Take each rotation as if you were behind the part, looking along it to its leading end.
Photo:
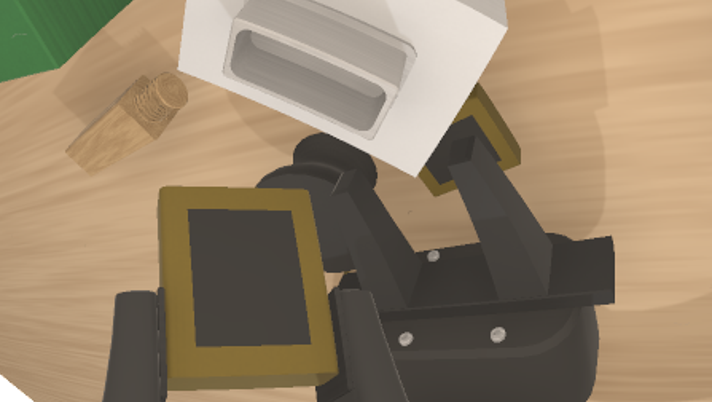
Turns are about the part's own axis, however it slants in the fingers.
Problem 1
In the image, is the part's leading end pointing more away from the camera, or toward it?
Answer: away
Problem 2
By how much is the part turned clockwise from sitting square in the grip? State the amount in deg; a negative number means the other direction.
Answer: 0
